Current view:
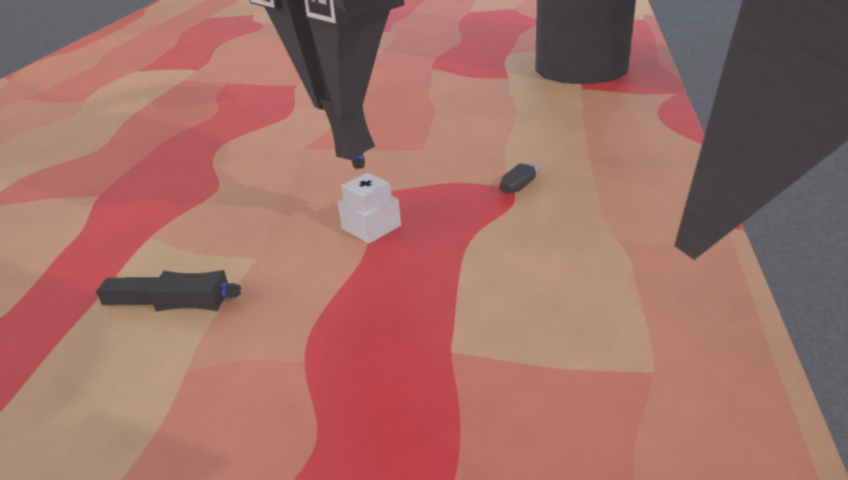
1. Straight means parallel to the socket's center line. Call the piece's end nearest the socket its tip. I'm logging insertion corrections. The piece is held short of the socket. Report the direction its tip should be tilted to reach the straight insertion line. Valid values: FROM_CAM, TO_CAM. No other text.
FROM_CAM
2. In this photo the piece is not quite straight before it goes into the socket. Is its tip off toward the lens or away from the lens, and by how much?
Toward the lens, 4°
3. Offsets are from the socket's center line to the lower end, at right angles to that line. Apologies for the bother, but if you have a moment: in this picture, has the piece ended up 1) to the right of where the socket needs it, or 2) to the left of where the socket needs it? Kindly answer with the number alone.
2
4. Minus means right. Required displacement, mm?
-1 mm
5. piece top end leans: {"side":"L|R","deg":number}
{"side":"L","deg":7}
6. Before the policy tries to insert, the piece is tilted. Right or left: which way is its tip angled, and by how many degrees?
Right, 7 degrees
